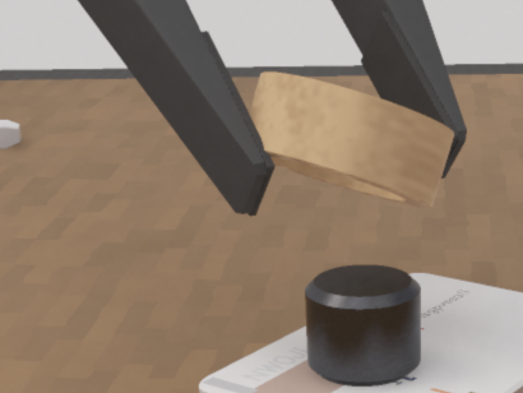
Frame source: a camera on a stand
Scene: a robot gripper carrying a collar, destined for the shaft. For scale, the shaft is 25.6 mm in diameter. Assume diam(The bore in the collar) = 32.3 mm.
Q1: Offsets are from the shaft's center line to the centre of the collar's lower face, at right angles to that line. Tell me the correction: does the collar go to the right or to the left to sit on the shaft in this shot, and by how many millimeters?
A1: To the right, 5.5 millimeters
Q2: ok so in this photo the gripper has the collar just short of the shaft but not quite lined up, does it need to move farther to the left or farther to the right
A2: farther to the right
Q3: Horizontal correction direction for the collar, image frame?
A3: right
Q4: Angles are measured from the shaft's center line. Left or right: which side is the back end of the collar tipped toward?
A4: Right
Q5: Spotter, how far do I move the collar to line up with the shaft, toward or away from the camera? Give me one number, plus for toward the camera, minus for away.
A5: +8.1 mm
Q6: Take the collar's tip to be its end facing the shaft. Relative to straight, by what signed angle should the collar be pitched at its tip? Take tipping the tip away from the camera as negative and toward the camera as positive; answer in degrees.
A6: -19°
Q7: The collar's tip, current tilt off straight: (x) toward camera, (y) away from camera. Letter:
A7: x
